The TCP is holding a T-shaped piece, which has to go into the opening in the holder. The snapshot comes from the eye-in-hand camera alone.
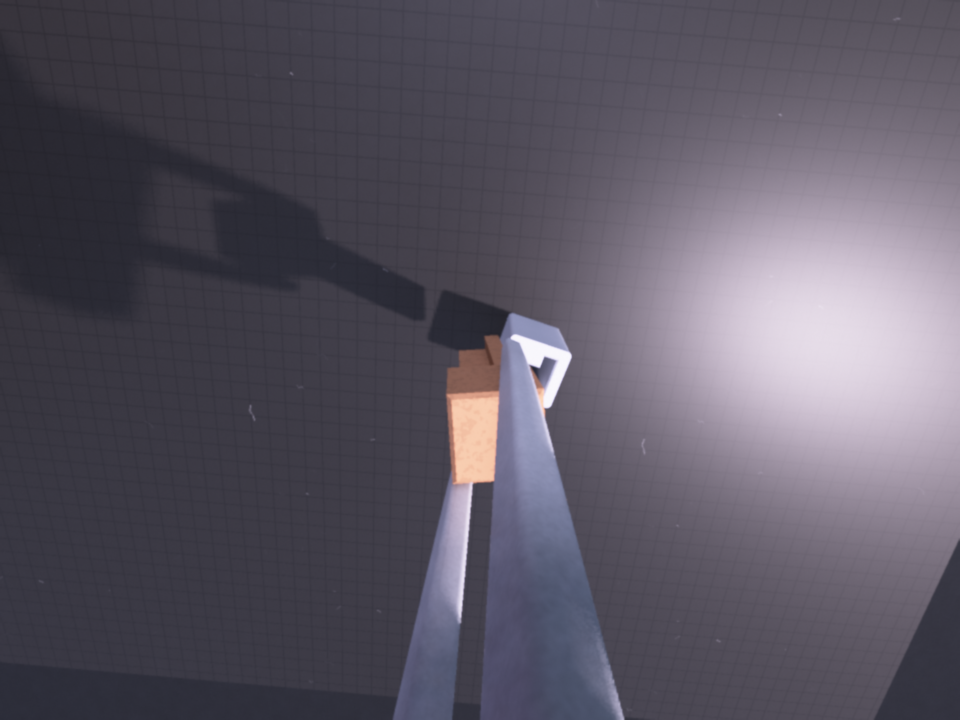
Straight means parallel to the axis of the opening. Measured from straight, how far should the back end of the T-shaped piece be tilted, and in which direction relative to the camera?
4.8°, away from the camera
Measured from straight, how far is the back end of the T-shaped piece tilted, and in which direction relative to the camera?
4.8°, toward the camera
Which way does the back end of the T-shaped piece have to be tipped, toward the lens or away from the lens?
Away from the lens
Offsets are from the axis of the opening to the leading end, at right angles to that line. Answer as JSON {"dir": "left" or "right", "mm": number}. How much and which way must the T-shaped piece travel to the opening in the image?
{"dir": "right", "mm": 19.7}
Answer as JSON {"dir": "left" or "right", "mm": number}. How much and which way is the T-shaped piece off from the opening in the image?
{"dir": "left", "mm": 19.7}
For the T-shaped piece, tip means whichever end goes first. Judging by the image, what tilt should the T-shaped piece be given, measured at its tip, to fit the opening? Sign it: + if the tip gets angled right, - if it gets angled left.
5.1°
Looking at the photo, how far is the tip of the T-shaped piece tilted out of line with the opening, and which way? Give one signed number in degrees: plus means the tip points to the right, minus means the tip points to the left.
-5.1°
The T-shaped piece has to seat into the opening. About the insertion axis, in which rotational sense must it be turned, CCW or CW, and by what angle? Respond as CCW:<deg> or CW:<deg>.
CW:21.4
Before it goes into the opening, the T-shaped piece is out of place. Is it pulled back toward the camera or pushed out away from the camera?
Pulled back
